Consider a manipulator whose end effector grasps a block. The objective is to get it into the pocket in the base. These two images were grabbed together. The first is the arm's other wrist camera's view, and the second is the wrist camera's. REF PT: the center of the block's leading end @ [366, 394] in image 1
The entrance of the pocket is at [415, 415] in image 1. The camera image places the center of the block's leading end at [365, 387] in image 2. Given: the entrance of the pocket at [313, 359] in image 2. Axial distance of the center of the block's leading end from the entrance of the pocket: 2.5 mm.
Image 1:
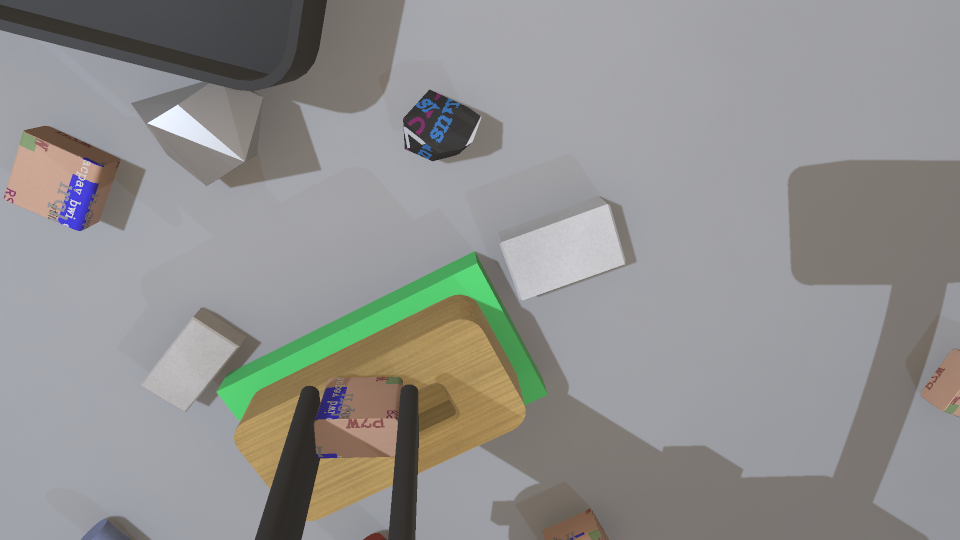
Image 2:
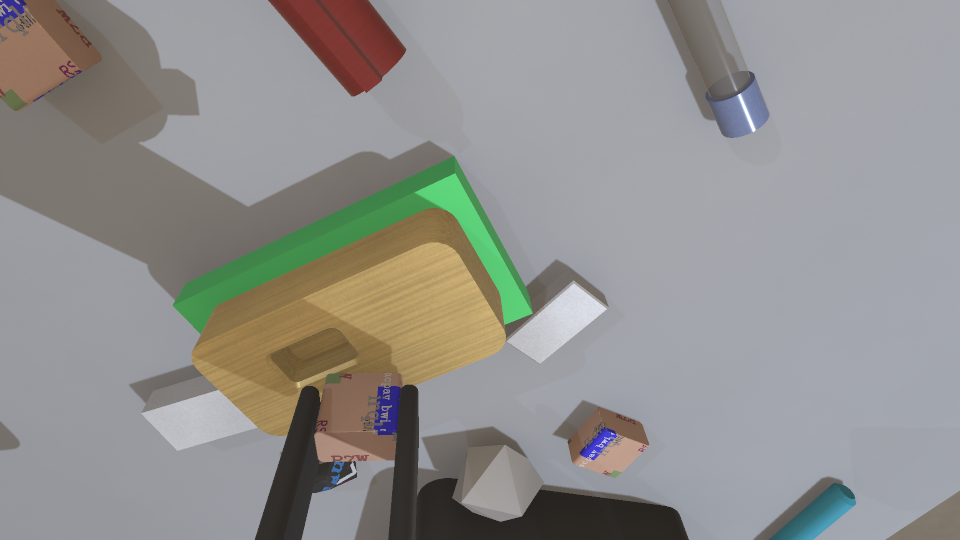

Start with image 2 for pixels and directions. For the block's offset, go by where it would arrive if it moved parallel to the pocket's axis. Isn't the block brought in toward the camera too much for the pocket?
No

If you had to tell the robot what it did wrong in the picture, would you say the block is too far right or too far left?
I'd say it's too far right.

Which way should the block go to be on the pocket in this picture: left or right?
left

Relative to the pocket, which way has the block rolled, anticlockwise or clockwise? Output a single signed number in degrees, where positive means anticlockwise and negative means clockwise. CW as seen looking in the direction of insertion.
-28
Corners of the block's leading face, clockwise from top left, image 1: [327, 377], [402, 376], [403, 411], [329, 412]
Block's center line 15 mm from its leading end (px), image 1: [360, 423]
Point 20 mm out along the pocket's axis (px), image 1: [414, 456]
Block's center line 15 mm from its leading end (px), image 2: [360, 426]
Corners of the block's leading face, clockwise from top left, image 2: [325, 373], [402, 372], [403, 401], [329, 402]
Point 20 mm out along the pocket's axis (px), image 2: [300, 409]
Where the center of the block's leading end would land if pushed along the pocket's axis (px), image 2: [366, 381]
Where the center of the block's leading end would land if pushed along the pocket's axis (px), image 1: [366, 390]
